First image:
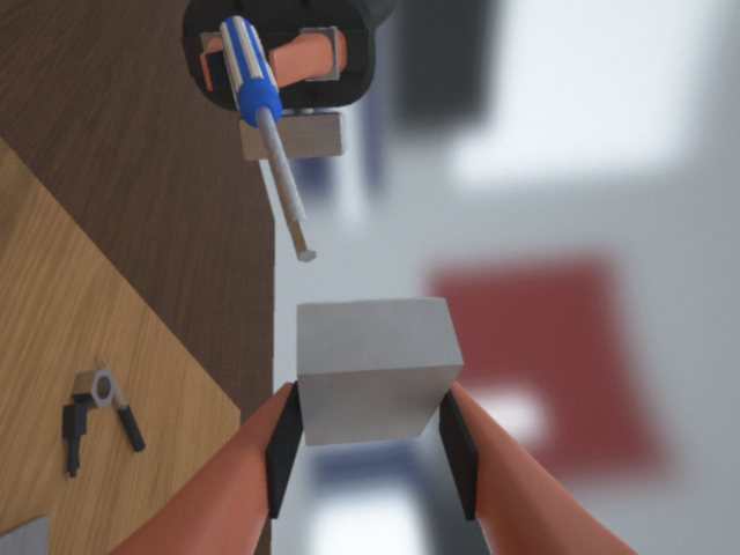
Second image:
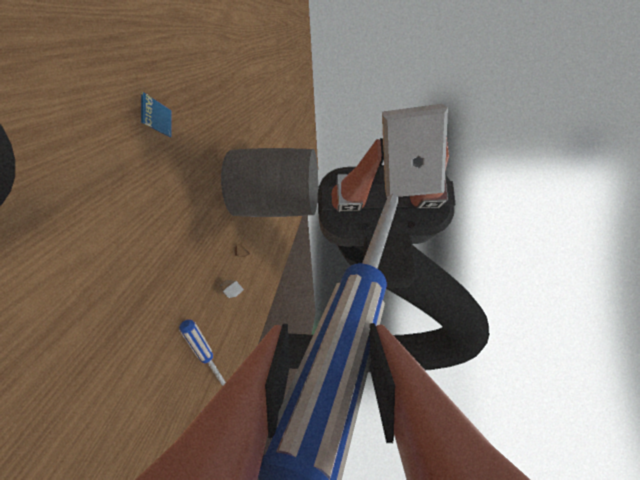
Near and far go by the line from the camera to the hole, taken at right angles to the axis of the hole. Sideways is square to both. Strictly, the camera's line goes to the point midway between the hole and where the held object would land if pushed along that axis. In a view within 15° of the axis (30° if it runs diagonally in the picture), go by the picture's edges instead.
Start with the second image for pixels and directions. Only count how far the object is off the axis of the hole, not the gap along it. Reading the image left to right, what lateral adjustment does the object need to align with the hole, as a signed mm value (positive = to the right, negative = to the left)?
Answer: +16.1 mm
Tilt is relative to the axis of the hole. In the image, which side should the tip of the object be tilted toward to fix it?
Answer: Left
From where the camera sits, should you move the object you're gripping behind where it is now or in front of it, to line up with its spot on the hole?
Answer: In front
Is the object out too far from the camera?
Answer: Yes
